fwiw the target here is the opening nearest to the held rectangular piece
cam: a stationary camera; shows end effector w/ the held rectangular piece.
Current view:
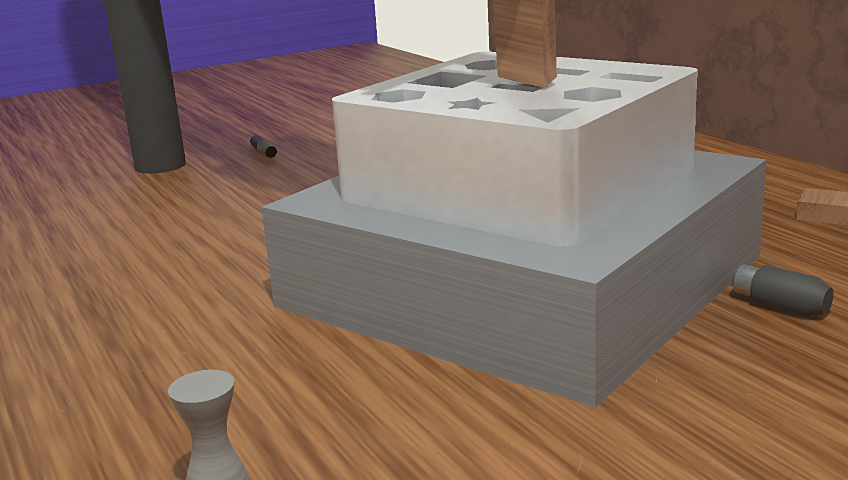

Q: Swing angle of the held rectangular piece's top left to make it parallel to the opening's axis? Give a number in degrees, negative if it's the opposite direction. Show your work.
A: Lower end at (527, 77)
30 mm back along its center line: (524, 25)
If it were straight, that would be at (525, 20)
The difference has a component of 1.6 px left
At about 1.97 px/mm, that's 1.6 / 1.97 = 0.8 mm
Its top leans asin(0.8 / 30) = 2° that way, so its lower end points right
Answer: -2
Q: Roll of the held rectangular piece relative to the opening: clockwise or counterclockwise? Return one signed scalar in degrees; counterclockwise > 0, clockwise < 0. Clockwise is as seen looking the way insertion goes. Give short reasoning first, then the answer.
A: Across its lower end, its midline runs from (505, 72) to (549, 83)
Matched to the opening, that would run from (505, 72) to (549, 83)
So it's rolled about 0°
Answer: 0
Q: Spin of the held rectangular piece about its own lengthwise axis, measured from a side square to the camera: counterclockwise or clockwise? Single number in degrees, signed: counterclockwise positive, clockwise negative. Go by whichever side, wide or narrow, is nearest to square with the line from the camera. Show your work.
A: Across its lower end, its midline runs from (505, 72) to (549, 83)
Square to the camera, that would run from (501, 79) to (553, 75)
So it's rolled about 33° clockwise
Answer: -33
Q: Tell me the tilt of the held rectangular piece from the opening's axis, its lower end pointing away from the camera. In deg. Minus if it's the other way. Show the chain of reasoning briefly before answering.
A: If it were straight, the held rectangular piece would be seen about 78° from end-on
It's seen about 61° from end-on
Its top leans 78 - 61 = 17° closer to the camera, so its lower end points farther from the camera
Answer: 17
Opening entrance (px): (515, 86)
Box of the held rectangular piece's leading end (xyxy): [499, 67, 555, 88]
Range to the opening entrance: 52.4 cm
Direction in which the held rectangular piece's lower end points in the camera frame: [0.11, 0.78, 0.61]
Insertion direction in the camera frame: [0.06, 0.93, 0.36]
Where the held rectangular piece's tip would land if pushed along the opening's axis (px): (527, 85)
